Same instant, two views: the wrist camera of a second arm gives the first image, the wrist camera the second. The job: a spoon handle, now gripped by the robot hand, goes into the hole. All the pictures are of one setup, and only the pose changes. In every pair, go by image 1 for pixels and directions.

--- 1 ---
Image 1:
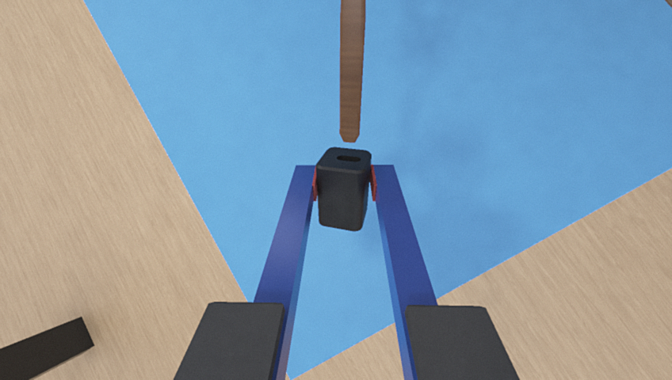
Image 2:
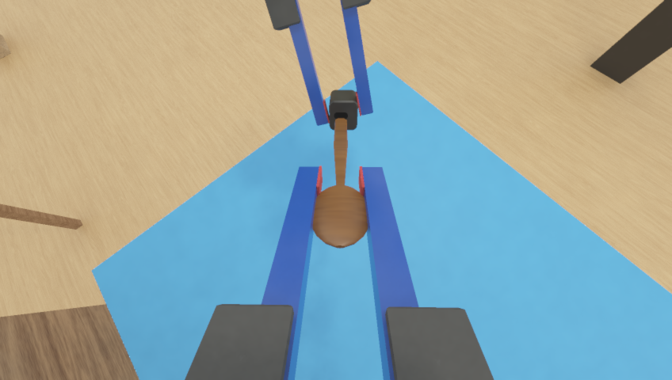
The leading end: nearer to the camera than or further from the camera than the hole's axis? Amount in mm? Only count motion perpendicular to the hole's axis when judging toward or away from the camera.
0.0 mm
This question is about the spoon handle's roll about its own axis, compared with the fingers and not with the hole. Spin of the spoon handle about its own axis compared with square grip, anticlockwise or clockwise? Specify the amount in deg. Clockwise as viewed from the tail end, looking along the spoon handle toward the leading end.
0 degrees
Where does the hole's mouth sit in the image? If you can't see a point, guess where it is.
(348, 158)
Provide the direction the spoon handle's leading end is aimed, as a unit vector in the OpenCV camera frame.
[0.00, 0.84, 0.54]

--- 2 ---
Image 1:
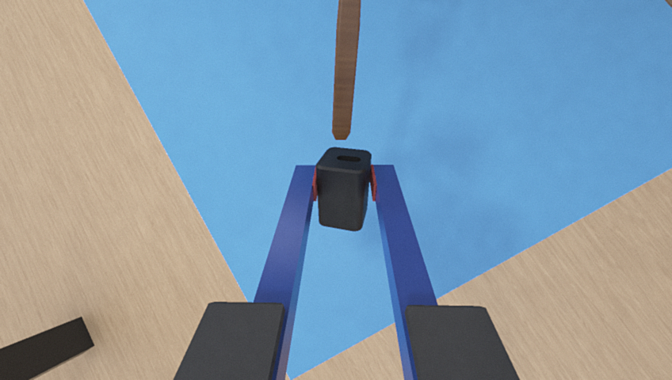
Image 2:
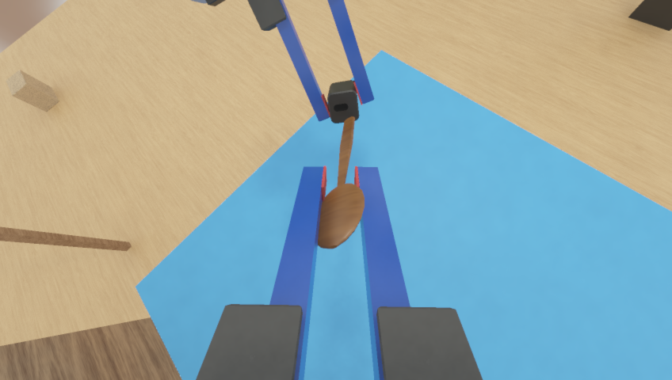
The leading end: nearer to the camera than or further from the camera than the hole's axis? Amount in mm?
Further, 9.7 mm
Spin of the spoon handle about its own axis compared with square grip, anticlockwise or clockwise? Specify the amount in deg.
Anticlockwise, 31 degrees
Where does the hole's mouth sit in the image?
(348, 158)
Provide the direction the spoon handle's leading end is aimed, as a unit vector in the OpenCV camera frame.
[-0.05, 0.83, 0.56]

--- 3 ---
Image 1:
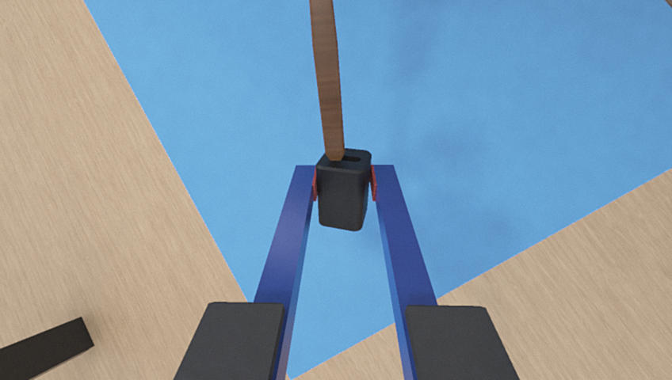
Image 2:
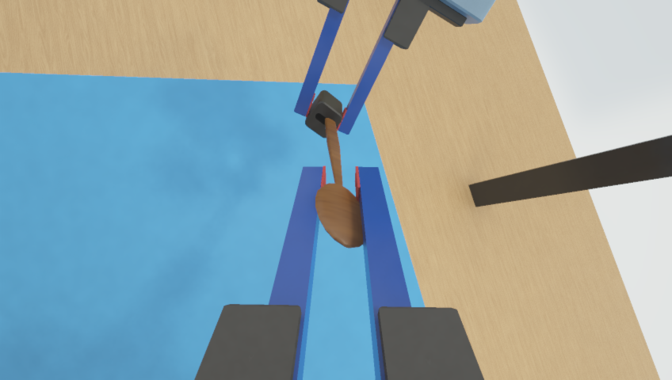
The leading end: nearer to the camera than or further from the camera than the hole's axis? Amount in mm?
Nearer, 2.3 mm
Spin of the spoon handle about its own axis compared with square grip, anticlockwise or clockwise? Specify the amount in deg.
Clockwise, 29 degrees
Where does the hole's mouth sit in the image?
(348, 158)
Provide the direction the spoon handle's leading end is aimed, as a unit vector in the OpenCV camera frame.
[0.08, 0.82, 0.57]

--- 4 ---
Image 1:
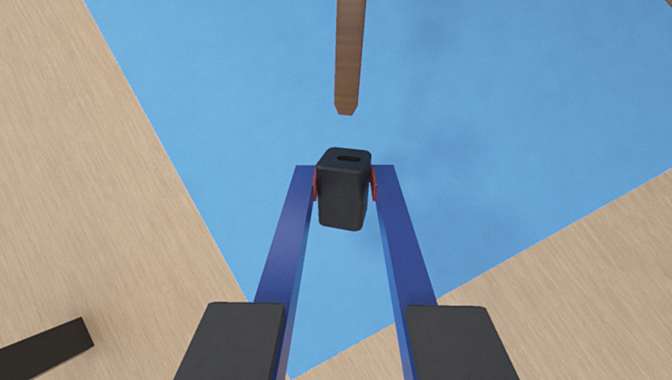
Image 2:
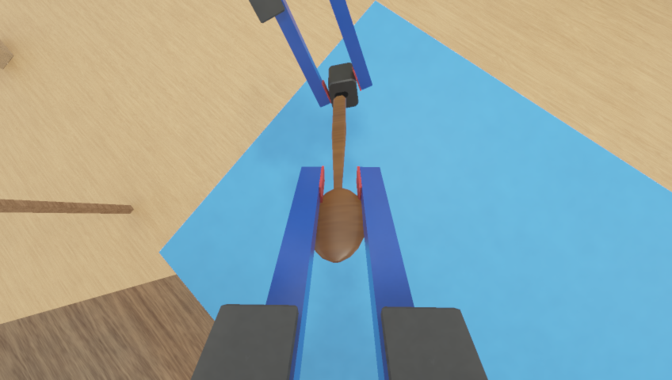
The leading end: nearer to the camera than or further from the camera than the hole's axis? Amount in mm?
Nearer, 11.5 mm
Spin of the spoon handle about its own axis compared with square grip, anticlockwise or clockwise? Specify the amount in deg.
Anticlockwise, 11 degrees
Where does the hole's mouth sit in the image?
(348, 158)
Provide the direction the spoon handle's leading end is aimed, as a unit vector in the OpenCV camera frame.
[-0.03, 0.84, 0.55]
